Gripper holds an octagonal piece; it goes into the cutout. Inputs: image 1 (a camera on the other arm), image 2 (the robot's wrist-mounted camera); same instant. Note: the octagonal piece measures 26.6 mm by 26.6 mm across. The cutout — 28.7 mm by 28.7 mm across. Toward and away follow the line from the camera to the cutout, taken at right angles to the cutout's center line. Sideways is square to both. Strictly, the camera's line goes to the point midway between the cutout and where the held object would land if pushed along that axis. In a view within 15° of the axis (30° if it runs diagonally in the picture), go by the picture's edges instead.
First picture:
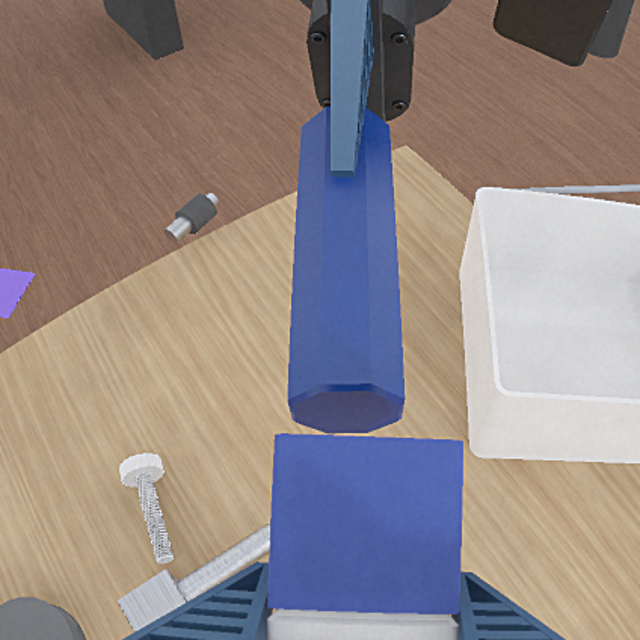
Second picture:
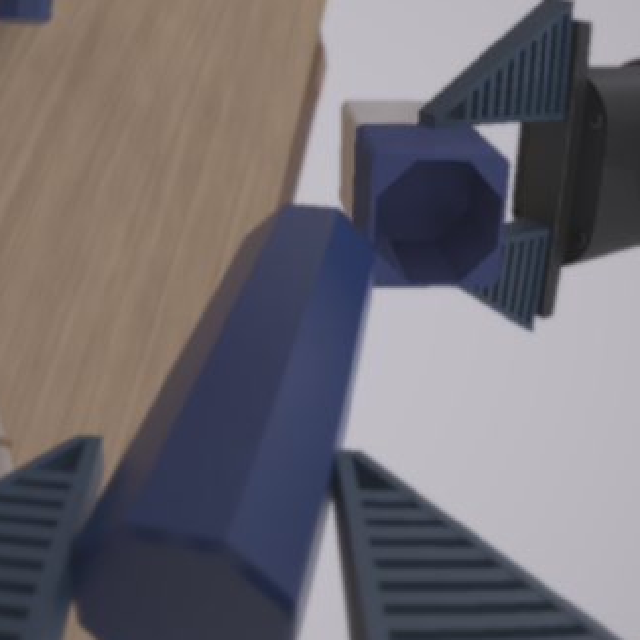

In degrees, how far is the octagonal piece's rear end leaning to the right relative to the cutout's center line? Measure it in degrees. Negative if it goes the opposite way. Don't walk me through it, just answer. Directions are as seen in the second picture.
-13
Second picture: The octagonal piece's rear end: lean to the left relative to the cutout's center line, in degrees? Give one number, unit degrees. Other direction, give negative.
13
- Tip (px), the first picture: (346, 414)
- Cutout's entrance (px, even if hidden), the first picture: (367, 449)
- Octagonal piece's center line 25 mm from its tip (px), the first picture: (346, 322)
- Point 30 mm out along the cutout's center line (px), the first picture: (372, 296)
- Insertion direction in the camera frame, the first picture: [-0.03, 0.99, -0.11]
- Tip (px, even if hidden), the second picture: (310, 263)
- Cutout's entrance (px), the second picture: (438, 223)
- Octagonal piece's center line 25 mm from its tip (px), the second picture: (289, 322)
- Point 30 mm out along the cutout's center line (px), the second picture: (472, 278)
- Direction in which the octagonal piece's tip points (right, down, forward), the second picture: [0.26, -0.45, 0.86]
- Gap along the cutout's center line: 12.2 mm
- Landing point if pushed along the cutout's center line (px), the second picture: (306, 242)
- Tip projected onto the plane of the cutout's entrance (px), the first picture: (344, 466)
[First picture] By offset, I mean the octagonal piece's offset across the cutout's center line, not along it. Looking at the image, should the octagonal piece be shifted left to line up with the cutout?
No
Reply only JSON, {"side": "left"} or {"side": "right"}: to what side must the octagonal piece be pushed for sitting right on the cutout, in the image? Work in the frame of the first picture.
{"side": "right"}
